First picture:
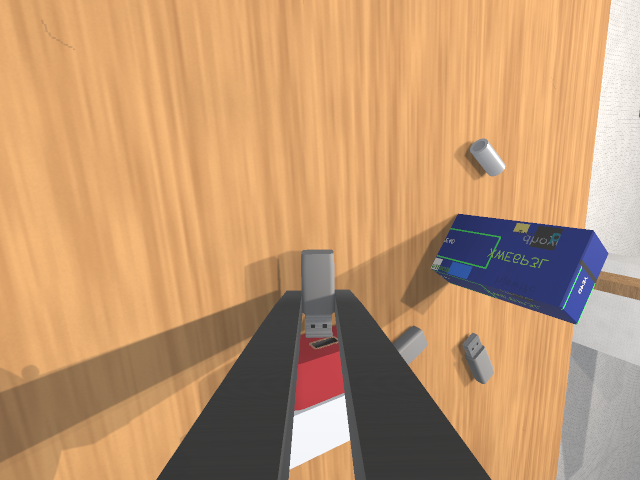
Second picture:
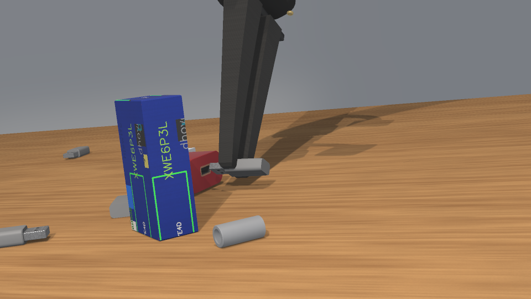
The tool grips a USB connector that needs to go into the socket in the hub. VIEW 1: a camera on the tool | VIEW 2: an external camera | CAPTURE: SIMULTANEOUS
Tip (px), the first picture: (319, 335)
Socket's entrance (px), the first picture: (324, 342)
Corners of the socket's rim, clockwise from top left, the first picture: (310, 343), (333, 337), (338, 341), (315, 348)
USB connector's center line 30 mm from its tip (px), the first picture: (317, 272)
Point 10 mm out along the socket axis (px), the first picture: (324, 322)
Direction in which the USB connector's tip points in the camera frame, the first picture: [0.02, 0.98, 0.20]
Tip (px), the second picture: (213, 168)
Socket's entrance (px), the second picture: (205, 170)
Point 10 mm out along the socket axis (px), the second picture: (218, 169)
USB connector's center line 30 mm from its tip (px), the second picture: (252, 167)
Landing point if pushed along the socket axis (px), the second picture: (207, 169)
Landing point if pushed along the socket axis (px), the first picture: (319, 344)

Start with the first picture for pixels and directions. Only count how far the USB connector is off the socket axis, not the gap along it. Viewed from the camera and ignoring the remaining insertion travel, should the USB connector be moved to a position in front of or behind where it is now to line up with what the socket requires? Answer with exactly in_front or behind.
behind

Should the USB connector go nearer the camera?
No

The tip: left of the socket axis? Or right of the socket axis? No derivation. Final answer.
Left

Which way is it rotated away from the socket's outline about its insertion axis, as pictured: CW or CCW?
CW

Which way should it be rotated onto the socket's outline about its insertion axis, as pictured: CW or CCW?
CCW

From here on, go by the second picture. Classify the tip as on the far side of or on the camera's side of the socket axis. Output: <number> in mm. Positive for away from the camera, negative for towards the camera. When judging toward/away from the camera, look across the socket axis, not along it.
3.0

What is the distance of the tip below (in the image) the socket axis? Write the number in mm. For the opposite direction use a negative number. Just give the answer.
-0.7
